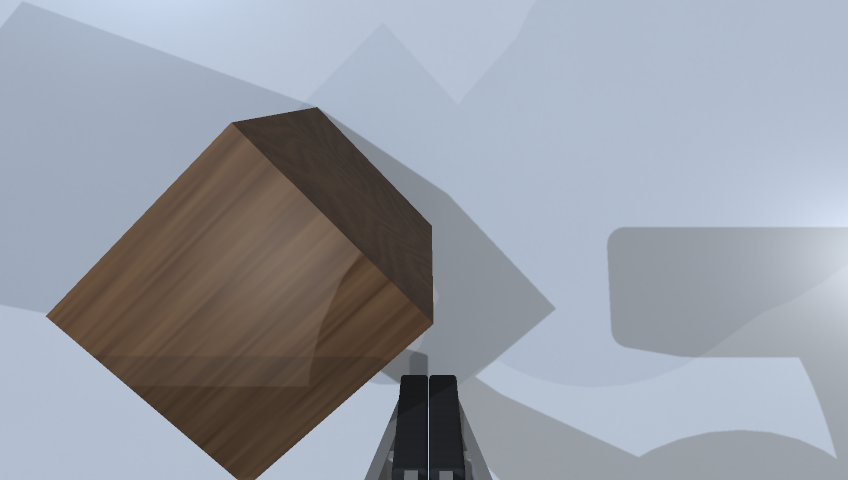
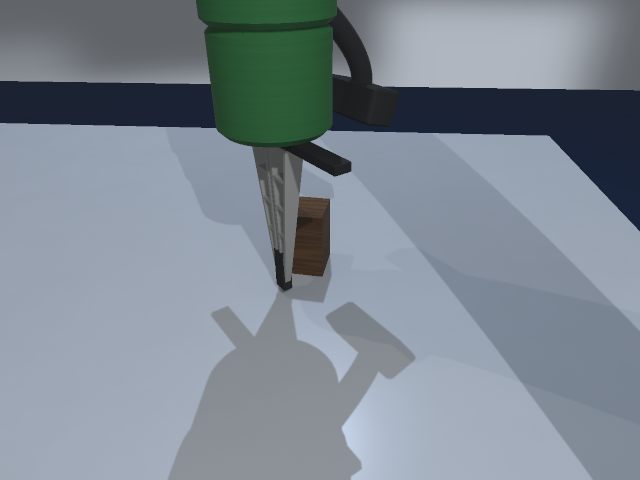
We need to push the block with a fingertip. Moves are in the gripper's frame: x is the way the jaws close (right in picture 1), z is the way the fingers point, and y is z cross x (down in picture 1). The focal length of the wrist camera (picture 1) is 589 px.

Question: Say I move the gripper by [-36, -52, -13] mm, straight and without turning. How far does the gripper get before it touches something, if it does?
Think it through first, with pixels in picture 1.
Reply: Path of the gripper's tip: [428, 389] to [214, 146]
Height above the table: 6 mm to 19 mm
After 15 mm, a finger hits the block at [278, 456].
Answer: About 15 mm

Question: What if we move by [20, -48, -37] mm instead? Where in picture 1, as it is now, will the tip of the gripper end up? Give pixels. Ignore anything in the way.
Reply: [584, 195]
